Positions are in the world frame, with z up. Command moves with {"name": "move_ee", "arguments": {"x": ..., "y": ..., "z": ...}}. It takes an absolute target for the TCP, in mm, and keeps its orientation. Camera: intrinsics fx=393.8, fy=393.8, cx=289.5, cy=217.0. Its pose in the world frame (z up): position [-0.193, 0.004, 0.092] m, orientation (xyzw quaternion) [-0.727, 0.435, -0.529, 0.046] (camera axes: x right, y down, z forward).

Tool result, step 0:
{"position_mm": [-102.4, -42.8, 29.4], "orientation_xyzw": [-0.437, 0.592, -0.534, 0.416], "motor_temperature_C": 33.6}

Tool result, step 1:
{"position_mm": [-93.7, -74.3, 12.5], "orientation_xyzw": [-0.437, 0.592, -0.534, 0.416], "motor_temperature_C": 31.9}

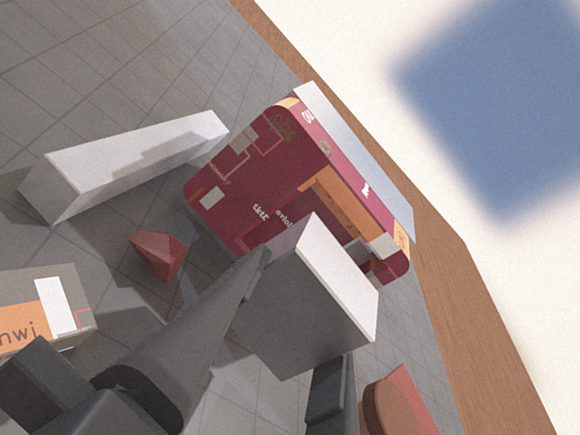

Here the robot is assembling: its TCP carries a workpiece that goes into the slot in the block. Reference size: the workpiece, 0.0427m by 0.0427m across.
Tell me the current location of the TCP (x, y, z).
[-93.7, -74.3, 12.5]
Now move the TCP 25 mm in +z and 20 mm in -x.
{"name": "move_ee", "arguments": {"x": -113.7, "y": -74.3, "z": 37.5}}
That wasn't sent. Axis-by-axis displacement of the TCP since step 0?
[8.7, -31.5, -16.9]
